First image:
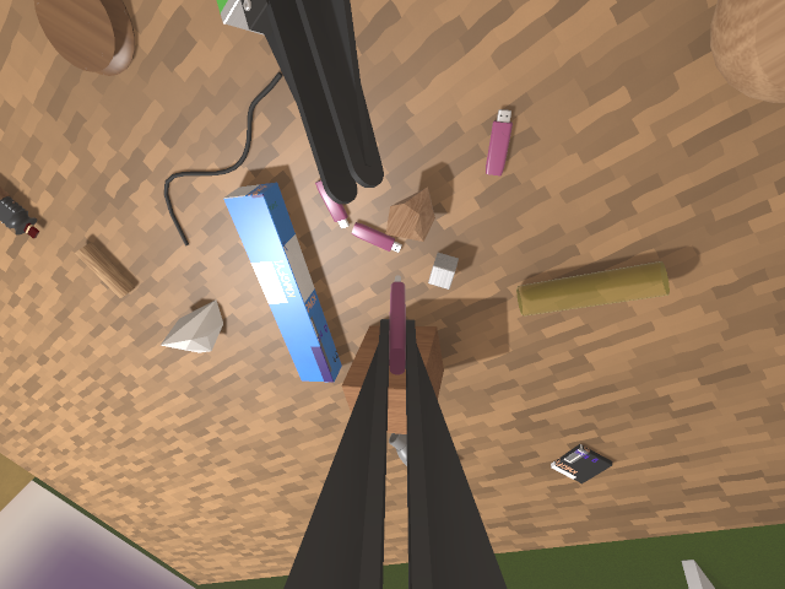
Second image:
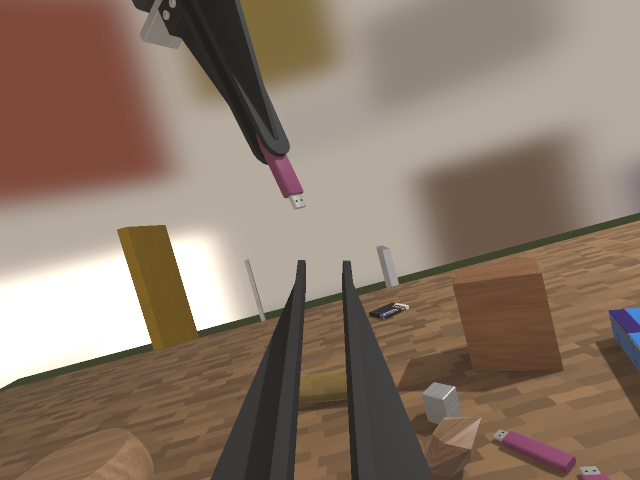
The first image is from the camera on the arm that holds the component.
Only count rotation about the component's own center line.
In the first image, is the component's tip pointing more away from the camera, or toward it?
away
